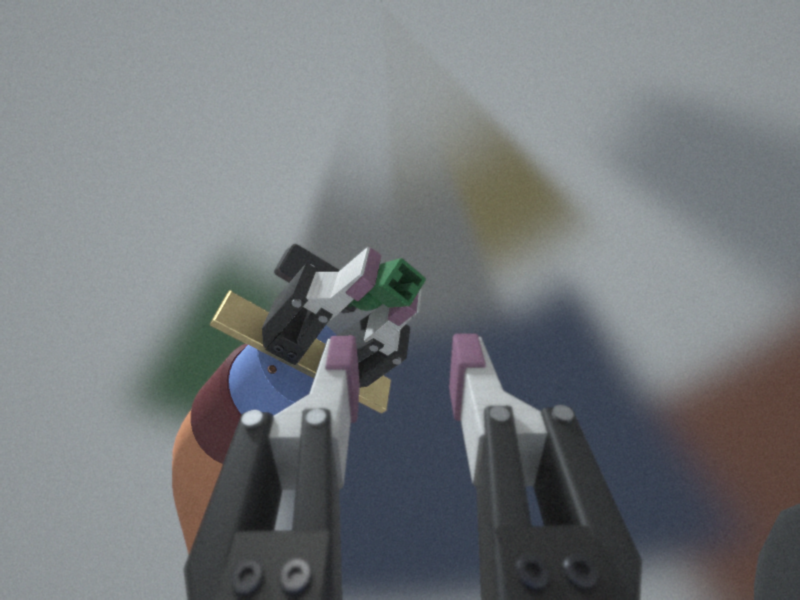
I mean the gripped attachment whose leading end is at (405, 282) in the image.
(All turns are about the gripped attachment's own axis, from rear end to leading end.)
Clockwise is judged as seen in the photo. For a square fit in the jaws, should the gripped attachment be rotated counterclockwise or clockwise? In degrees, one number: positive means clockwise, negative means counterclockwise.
-6
